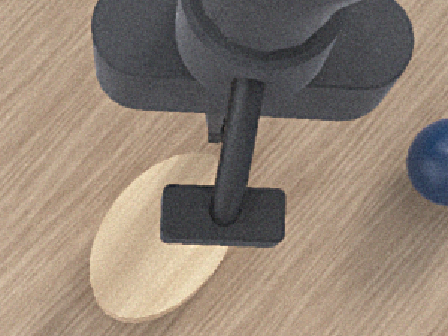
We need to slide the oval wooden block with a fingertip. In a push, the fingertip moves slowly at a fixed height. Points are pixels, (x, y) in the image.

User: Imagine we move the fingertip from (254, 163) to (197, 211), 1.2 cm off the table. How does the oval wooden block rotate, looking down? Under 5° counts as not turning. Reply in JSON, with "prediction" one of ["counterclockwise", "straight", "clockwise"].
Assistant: {"prediction": "straight"}
